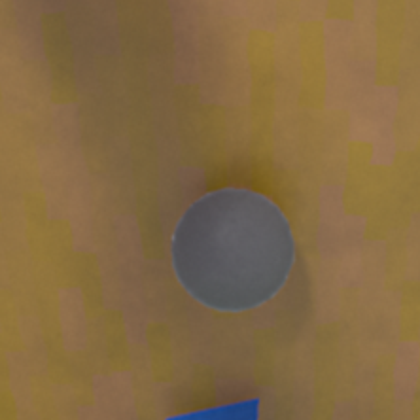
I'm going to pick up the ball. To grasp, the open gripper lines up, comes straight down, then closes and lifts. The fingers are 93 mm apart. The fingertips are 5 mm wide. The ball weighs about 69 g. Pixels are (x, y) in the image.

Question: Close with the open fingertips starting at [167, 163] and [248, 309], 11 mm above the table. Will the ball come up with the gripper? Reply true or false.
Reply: true
